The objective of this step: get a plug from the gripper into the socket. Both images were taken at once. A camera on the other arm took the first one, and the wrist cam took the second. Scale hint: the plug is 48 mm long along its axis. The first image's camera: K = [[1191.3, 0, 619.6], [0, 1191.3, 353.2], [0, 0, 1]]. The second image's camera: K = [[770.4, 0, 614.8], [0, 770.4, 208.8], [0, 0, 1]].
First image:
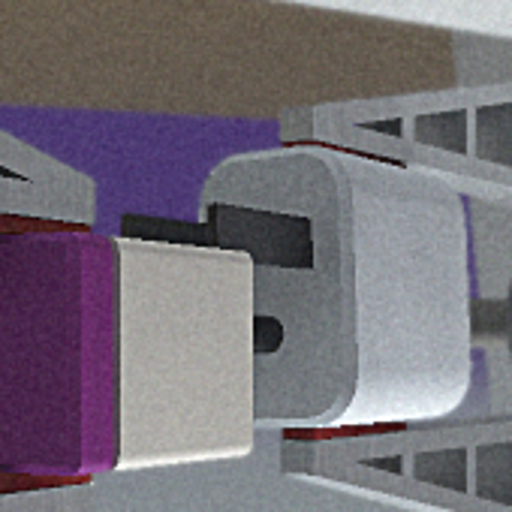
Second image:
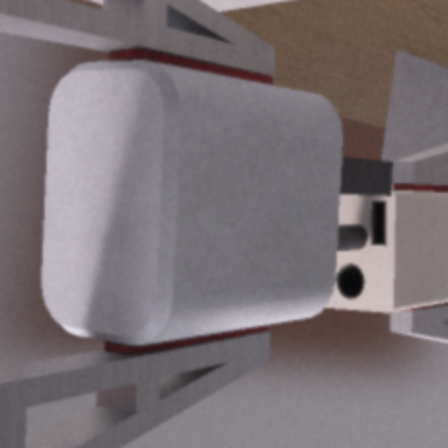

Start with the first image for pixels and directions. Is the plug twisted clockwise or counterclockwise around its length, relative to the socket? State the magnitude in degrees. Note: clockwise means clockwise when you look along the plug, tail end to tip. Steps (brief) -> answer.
Across its tip, its midline runs from (164, 208) to (169, 352)
Matched to the socket, that would run from (167, 208) to (167, 352)
So it's rolled about 2° clockwise
Answer: Clockwise, 2 degrees
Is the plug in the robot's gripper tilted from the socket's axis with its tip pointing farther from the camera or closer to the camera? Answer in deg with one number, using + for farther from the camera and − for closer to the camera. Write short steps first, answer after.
Tip at (167, 280)
30 mm back along its center line: (329, 292)
If it were straight, that would be at (329, 292)
The difference has a component of 0.0 px closer to the camera
At about 6.06 px/mm, that's 0.0 / 6.06 = 0.0 mm
Its tail end leans asin(0.0 / 30) = 0° that way
Answer: 0
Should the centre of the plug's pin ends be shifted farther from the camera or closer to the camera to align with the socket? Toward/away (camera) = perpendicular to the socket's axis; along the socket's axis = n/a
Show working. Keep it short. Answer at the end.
Tip at (167, 280), socket at (181, 353)
Gap along the axis ≈ 0.7 mm
Pushed straight in, it lands at (162, 280)
Its miss has a component of 21.8 px farther from the camera
Scale that way ≈ 6.92 px/mm
Offset = 21.8 / 6.92 = 3.2 mm
Answer: Closer
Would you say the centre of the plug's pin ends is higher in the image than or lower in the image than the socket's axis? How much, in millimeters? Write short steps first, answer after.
Tip at (167, 280), socket at (181, 353)
Gap along the axis ≈ 0.7 mm
Pushed straight in, it lands at (162, 280)
Its miss has a component of 72.9 px up in the image
Scale that way ≈ 8.91 px/mm
Offset = 72.9 / 8.91 = 8.2 mm
Answer: Higher, 8.2 mm
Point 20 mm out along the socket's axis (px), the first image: (295, 353)
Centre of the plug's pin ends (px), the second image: (361, 205)
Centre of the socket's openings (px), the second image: (351, 249)
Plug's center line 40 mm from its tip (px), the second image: (158, 201)
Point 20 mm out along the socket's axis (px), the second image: (264, 254)
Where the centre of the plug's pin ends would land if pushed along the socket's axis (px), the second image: (363, 205)
